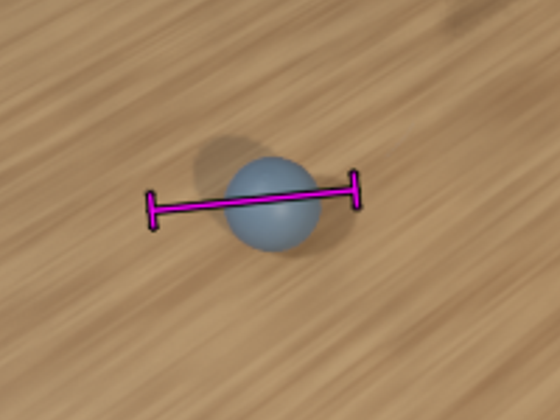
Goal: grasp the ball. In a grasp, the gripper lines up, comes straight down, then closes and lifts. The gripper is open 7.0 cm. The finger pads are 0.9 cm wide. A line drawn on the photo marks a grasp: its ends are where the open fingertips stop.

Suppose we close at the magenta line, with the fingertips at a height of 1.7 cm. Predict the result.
It's held firmly, and lifts cleanly.
